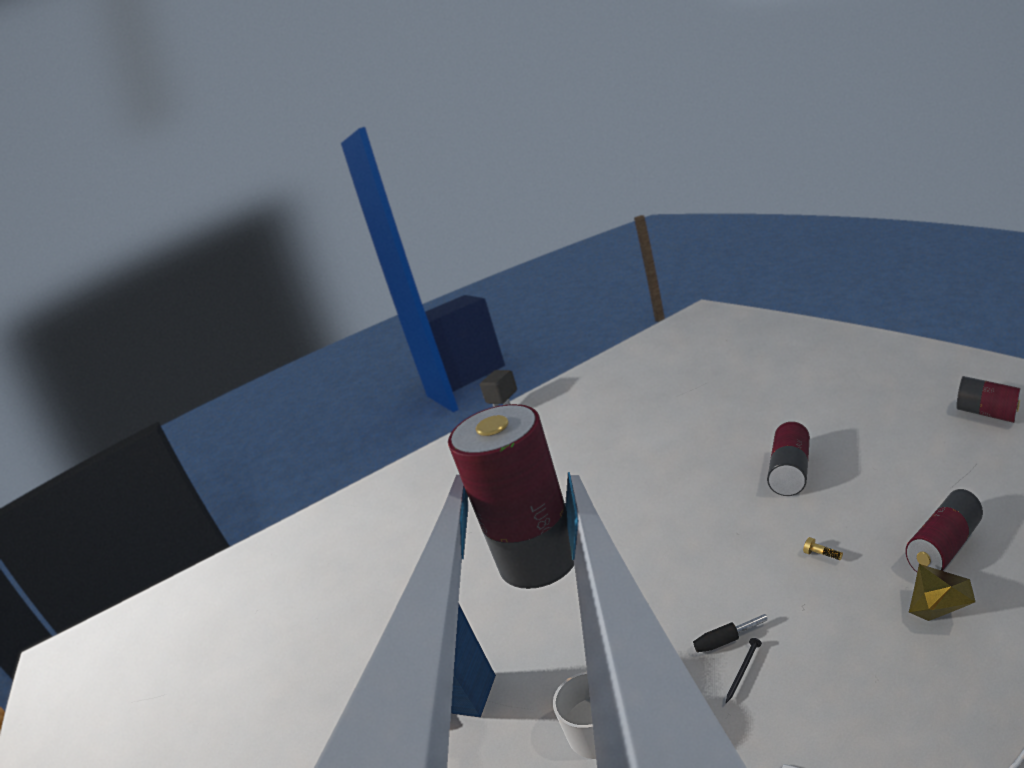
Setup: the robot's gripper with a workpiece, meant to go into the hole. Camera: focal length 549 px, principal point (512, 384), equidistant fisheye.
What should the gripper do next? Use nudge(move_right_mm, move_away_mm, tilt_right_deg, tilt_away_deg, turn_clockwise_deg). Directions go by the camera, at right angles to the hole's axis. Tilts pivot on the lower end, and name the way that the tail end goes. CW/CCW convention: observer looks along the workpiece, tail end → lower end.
nudge(0.1, 0.1, 0, 0, 0)
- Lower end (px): (538, 559)
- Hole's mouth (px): (586, 698)
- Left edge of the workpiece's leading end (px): (499, 572)
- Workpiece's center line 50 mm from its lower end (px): (492, 427)
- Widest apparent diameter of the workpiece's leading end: 82 px
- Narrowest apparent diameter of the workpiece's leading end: 53 px
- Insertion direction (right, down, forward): [0.27, 0.88, 0.39]
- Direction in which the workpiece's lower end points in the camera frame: [0.27, 0.88, 0.40]
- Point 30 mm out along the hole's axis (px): (572, 659)
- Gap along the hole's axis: 85.0 mm
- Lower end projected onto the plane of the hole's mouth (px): (586, 698)
